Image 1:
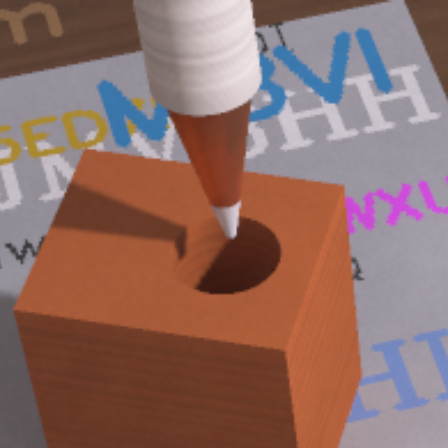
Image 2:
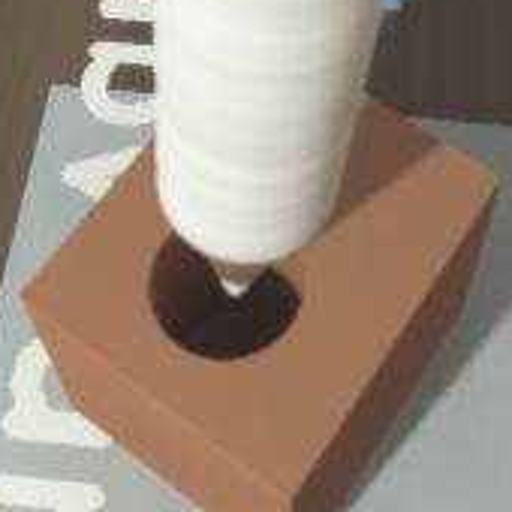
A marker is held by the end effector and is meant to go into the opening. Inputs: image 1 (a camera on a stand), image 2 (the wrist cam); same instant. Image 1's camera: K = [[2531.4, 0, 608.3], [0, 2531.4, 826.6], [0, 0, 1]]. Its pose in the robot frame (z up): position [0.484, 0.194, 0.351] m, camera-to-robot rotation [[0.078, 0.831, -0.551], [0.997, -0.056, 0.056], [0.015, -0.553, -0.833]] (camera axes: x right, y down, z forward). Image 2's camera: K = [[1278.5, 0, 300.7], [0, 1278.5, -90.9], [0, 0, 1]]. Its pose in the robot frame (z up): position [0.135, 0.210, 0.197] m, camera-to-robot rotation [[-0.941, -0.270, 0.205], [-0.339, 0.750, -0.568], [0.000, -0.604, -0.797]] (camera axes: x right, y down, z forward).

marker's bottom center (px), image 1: (230, 234)
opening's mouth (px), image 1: (225, 254)
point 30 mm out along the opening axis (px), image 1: (204, 114)
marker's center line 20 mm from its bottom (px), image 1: (214, 136)
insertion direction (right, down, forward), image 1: [-0.02, 0.55, 0.83]
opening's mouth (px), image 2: (226, 281)
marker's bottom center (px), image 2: (235, 287)
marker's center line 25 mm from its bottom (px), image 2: (245, 198)
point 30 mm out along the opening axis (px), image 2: (212, 172)
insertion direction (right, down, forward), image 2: [0.00, 0.60, 0.80]
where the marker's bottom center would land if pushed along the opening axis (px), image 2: (236, 295)
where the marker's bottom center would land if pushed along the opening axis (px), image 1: (232, 246)
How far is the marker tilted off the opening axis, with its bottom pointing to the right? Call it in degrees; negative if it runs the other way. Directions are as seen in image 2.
-5
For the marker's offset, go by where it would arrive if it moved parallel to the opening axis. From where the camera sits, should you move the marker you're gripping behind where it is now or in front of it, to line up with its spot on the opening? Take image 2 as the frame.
Behind
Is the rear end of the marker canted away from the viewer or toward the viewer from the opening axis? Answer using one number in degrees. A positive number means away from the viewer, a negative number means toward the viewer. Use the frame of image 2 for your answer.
-1
